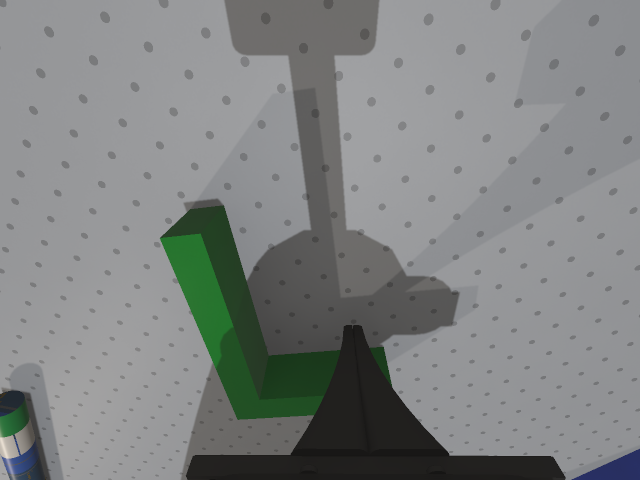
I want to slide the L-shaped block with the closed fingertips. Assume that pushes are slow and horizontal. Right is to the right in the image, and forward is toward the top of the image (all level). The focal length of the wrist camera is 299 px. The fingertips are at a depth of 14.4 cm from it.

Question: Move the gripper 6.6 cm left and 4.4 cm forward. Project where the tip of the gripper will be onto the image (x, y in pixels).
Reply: (198, 247)

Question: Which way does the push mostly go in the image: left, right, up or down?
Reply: left

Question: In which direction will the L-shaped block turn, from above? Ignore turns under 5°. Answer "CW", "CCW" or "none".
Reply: CCW

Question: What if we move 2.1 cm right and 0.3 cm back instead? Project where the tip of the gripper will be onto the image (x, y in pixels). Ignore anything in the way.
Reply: (395, 333)
